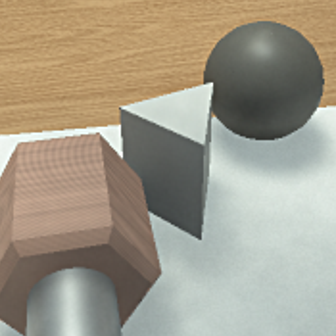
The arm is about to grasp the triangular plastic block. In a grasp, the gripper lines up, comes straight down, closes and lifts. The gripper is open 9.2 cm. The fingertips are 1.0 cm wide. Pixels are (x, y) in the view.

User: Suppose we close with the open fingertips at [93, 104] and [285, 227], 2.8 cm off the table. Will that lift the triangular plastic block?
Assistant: Yes.
